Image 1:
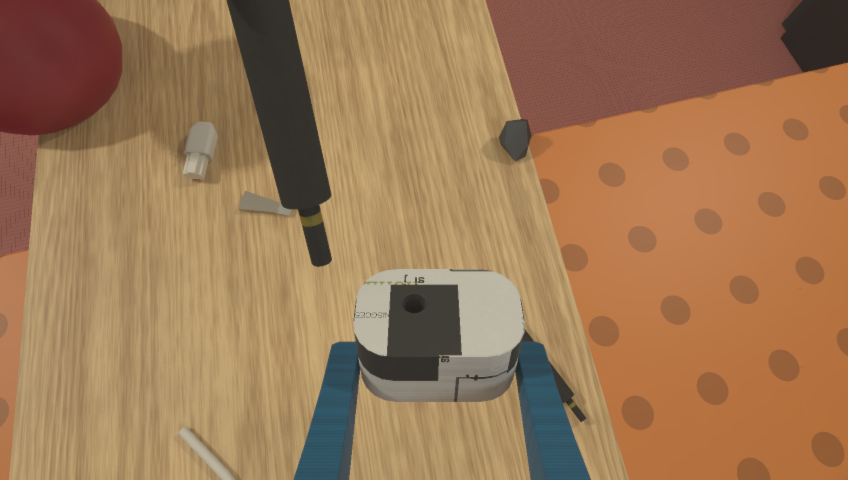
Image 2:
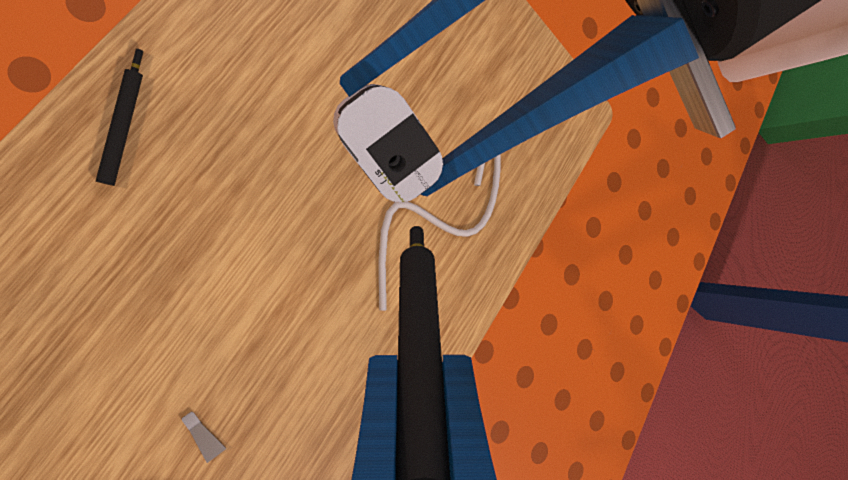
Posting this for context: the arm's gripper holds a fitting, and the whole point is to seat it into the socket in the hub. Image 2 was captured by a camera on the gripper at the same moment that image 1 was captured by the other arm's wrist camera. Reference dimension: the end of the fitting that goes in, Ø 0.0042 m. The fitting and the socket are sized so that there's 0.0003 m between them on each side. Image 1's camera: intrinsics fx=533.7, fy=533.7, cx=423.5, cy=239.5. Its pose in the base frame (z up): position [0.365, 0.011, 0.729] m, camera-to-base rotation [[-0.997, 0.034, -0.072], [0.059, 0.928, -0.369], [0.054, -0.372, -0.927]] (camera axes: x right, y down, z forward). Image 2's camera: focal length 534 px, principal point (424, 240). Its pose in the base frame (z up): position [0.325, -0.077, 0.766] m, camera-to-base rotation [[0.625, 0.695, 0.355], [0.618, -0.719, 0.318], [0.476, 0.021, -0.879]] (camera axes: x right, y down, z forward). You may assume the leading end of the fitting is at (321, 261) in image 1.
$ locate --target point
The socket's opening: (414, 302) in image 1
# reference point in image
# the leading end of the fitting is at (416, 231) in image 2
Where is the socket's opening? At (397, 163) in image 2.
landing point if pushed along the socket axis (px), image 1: (324, 274)

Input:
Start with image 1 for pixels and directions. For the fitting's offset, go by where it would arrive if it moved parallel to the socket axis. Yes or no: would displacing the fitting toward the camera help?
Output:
Yes
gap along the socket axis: 3.9 mm
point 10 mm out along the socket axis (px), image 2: (403, 170)
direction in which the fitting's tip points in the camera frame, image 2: [-0.03, -0.58, 0.82]
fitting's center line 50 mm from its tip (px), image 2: (419, 360)
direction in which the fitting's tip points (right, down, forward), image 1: [0.12, 0.88, 0.45]

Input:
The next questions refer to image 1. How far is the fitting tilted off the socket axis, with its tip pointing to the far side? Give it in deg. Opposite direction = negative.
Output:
-19

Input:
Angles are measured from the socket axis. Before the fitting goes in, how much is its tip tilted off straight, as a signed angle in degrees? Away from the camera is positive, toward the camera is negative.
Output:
-19°
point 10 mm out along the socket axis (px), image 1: (413, 269)
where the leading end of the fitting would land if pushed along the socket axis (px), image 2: (413, 227)
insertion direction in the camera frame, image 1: [0.00, 0.70, 0.72]
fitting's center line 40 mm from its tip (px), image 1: (271, 56)
